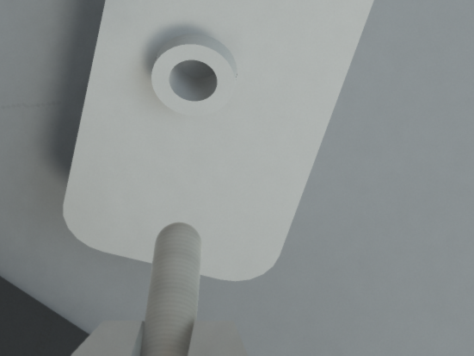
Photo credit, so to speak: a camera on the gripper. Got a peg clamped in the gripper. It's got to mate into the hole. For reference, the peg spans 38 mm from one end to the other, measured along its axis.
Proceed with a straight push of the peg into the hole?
No. Tilt the peg's back end 5° left and 9° to the near side, pivoting on its tip. Move the peg 2.9 mm left and 3.5 mm to the near side. Then slide it straight in.
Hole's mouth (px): [193, 80]
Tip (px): [180, 227]
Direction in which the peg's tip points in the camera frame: [0.00, -0.61, 0.79]
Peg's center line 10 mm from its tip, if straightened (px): [169, 279]
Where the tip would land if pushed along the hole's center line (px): [206, 101]
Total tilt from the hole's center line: 10°
